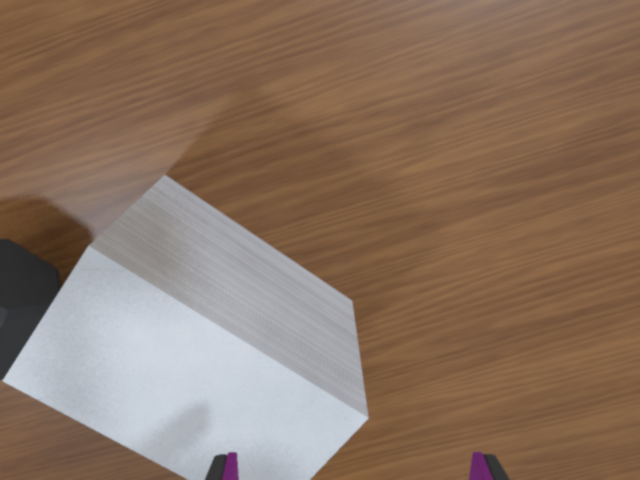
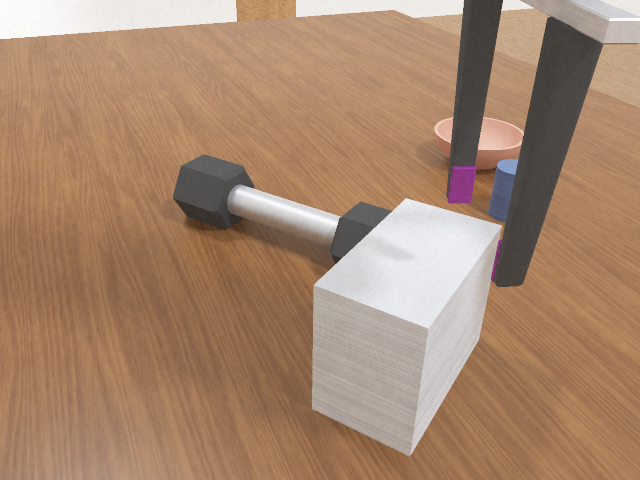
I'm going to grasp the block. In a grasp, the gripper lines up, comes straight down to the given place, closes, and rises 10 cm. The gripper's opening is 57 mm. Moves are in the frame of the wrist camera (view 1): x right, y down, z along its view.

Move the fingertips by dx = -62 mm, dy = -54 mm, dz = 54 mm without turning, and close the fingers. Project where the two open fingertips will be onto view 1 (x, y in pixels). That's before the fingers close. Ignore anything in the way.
(84, 244) and (249, 244)

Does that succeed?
No

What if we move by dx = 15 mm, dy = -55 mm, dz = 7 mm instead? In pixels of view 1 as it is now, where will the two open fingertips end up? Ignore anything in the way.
(301, 242) and (520, 243)

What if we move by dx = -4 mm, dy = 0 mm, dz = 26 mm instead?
(237, 429) and (430, 428)

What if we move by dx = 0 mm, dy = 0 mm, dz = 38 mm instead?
(256, 415) and (436, 415)

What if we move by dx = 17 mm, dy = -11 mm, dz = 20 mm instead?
(308, 397) and (508, 397)
